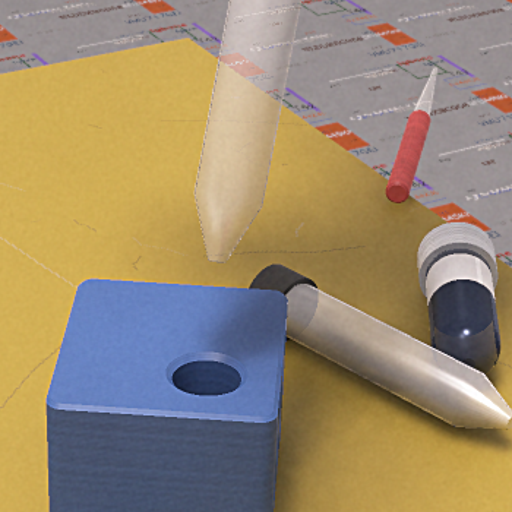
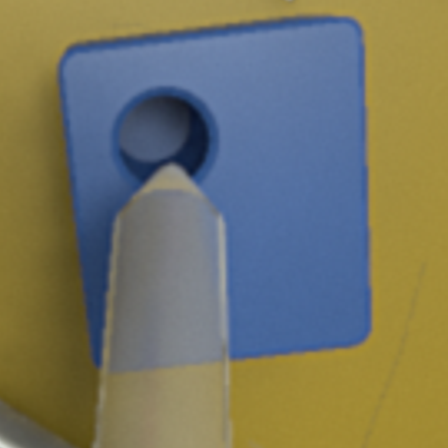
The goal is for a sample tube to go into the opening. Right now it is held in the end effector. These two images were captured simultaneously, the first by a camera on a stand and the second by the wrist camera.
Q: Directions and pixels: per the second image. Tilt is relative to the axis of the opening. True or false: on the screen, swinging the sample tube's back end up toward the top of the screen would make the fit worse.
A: False

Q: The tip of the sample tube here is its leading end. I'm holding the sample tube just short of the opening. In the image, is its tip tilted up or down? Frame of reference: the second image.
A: Up

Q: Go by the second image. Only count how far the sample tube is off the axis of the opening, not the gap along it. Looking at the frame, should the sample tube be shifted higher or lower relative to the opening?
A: Higher

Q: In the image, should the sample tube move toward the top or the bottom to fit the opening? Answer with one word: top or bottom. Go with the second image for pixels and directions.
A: top

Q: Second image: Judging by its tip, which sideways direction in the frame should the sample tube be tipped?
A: Left

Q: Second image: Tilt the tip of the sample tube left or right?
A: Left

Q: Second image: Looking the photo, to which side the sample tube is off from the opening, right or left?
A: Left

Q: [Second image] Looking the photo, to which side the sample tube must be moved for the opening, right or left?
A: Right
